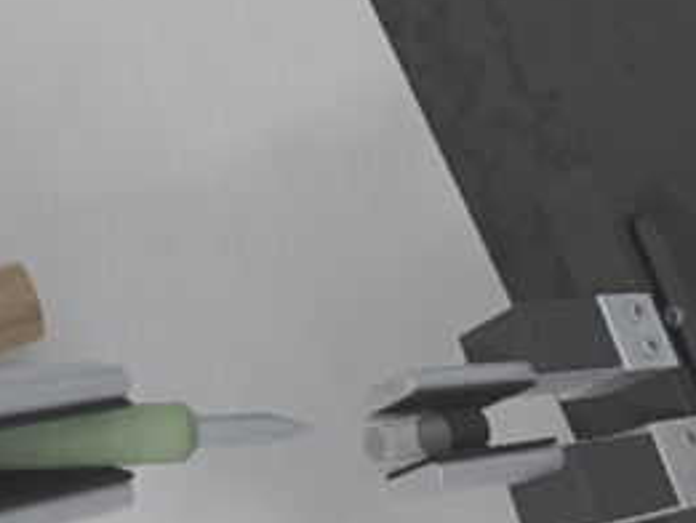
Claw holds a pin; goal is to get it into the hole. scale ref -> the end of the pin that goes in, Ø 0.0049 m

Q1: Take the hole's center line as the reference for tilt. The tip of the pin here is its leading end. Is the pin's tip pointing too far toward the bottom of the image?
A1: Yes
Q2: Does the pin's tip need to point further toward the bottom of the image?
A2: No
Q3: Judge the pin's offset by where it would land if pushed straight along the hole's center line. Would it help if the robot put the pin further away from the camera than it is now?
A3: Yes
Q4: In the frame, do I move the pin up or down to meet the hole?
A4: down
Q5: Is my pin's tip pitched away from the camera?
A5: No.
